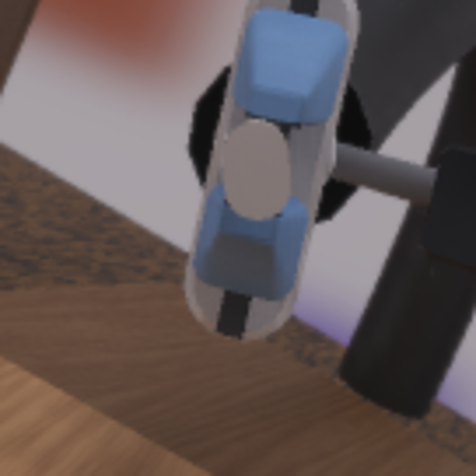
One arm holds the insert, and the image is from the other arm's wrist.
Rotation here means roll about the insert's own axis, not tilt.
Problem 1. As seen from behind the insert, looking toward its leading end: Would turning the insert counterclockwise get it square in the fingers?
yes
